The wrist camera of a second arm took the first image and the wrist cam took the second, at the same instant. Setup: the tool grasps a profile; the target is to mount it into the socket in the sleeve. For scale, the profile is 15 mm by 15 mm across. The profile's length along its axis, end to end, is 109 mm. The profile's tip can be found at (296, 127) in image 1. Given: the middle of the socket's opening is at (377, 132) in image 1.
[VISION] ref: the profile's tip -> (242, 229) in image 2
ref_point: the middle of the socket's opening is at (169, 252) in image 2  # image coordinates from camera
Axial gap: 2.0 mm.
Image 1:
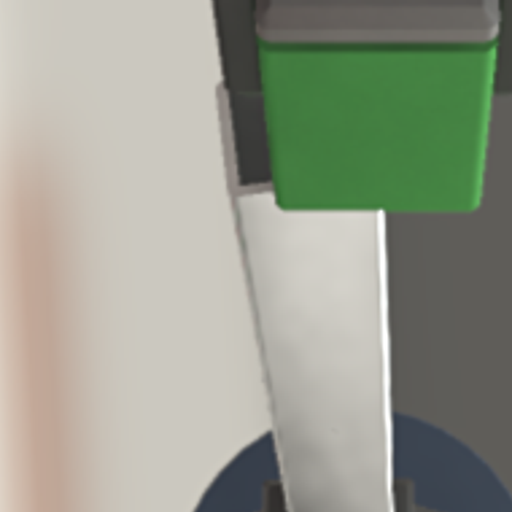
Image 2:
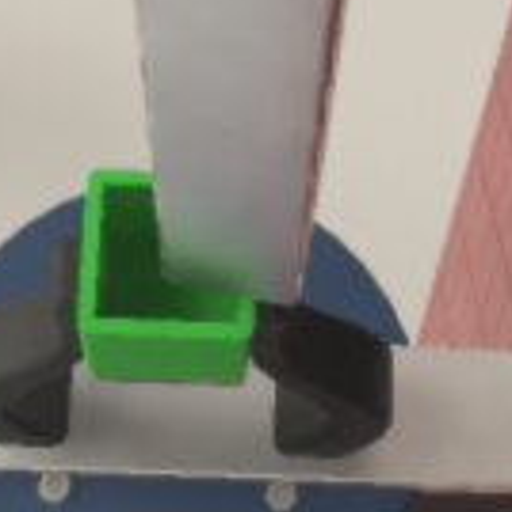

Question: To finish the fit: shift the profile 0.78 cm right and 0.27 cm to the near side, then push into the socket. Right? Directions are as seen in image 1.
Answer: Not yet. Roll the profile 8.9 degrees counterclockwise, as seen from its tail end. Then make that move, and slide it straight in.
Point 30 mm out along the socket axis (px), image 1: (377, 301)
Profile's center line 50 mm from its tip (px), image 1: (324, 377)
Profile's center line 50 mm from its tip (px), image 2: (247, 54)
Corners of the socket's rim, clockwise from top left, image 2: (102, 182), (242, 188), (237, 323), (93, 317)
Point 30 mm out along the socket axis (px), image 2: (167, 162)
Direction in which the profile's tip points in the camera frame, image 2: [-0.01, 0.37, 0.93]
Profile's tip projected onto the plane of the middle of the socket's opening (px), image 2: (241, 235)
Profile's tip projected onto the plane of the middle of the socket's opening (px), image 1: (295, 114)
